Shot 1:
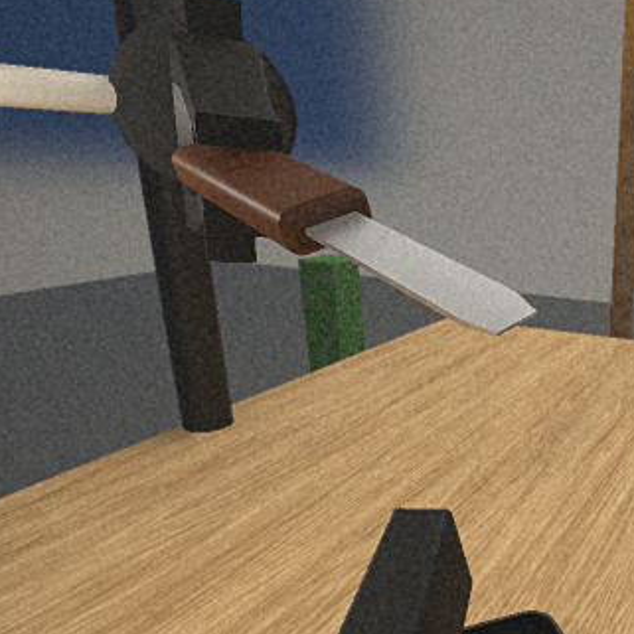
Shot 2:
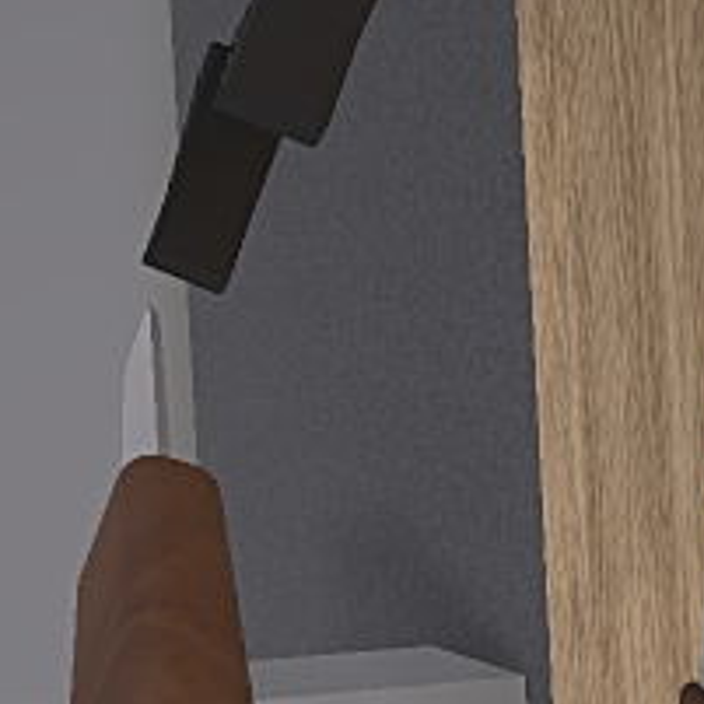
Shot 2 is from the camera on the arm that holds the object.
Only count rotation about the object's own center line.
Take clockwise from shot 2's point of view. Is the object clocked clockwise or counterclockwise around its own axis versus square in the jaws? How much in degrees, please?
18 degrees clockwise
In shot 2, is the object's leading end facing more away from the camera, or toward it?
Away
